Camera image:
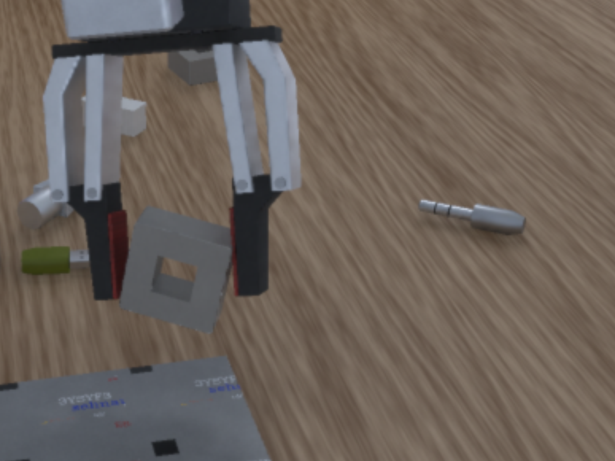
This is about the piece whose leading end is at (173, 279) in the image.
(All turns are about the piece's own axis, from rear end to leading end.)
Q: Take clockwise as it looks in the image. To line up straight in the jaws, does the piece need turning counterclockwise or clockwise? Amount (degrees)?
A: 19° counterclockwise
